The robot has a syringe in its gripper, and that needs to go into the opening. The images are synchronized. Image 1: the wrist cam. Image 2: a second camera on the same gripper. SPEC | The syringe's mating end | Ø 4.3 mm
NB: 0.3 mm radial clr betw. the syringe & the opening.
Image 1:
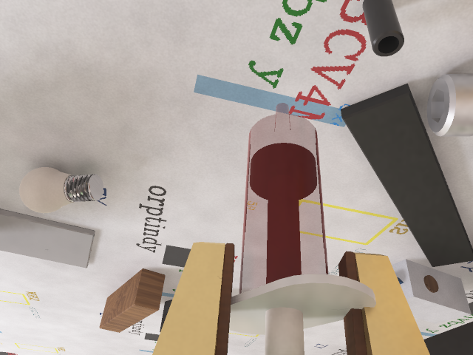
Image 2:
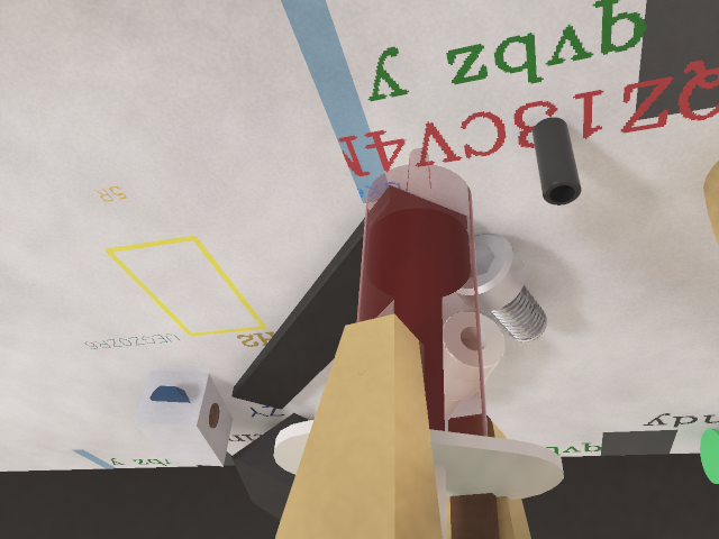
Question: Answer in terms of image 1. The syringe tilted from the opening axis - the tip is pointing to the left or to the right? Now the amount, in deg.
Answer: 0°
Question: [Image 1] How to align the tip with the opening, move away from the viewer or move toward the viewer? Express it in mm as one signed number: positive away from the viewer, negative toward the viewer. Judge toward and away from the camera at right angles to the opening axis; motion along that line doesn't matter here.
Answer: -12.2
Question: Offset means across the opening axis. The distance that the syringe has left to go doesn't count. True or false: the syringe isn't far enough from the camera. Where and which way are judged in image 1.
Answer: False
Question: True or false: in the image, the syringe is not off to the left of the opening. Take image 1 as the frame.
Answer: False
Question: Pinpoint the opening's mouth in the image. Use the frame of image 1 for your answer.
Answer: (388, 44)
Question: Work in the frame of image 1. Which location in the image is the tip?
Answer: (282, 107)
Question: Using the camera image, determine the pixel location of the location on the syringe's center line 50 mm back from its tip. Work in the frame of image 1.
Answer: (283, 279)
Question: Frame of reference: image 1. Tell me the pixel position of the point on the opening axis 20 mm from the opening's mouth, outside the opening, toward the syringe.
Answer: (404, 102)
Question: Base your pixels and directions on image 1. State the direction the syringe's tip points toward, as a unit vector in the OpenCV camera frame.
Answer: [0.07, -0.80, 0.59]
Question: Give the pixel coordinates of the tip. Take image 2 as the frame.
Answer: (418, 155)
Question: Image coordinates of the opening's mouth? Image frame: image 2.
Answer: (562, 194)
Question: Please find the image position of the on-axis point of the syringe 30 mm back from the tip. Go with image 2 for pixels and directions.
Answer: (418, 291)
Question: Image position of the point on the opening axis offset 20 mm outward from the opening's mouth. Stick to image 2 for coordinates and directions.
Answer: (578, 277)
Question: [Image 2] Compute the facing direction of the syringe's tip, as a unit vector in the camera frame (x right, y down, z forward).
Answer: [0.07, -0.80, 0.59]
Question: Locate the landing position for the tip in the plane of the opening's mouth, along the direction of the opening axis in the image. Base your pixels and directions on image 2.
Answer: (418, 147)
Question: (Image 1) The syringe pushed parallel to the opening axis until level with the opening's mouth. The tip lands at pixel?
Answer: (282, 102)
